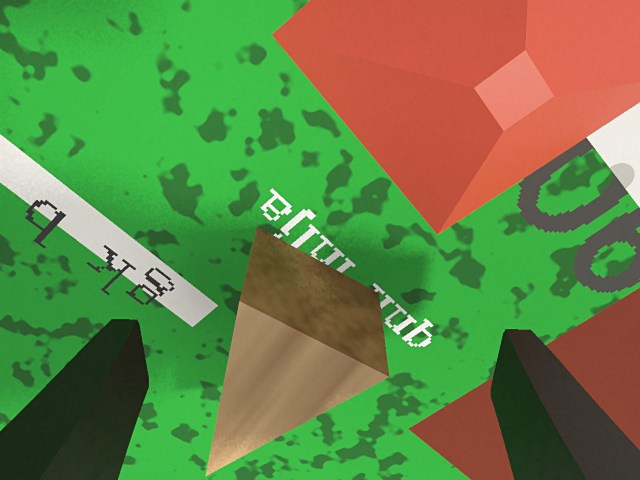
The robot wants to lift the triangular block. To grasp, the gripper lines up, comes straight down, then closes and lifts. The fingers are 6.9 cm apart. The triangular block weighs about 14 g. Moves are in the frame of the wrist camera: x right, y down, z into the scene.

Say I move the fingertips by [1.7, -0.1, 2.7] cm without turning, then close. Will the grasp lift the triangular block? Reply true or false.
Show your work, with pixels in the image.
Open fingertips: [247, 326] and [532, 334]
Their height above the table: 0.6 cm
Way in: a finger hits the triangular block at [225, 370].
Answer: false

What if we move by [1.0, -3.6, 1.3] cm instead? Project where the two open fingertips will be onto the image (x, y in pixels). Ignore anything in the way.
[206, 175] and [523, 182]

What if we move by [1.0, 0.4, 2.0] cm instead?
[212, 350] and [512, 358]
